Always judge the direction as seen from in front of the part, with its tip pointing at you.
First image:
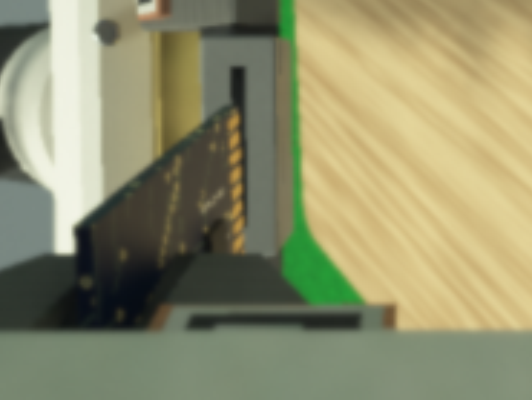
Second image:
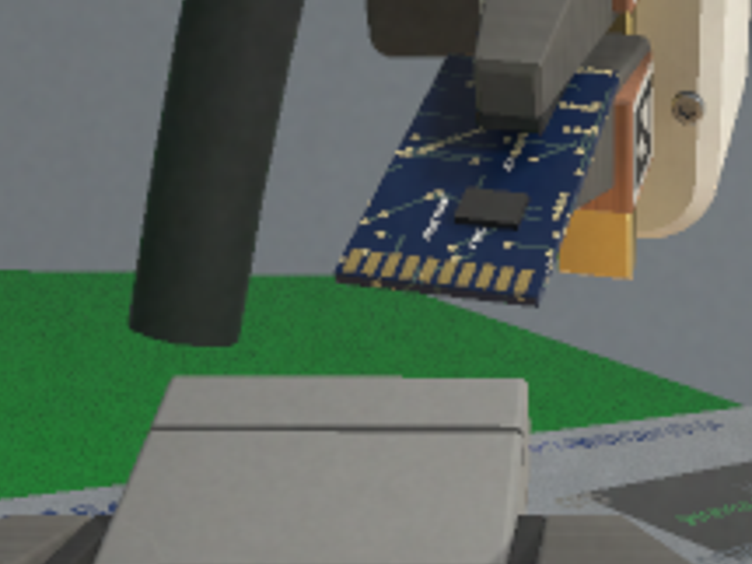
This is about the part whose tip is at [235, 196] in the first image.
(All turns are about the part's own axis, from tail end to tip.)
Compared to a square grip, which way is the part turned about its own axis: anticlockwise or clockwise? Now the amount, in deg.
1° clockwise

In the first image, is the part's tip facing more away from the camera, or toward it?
away
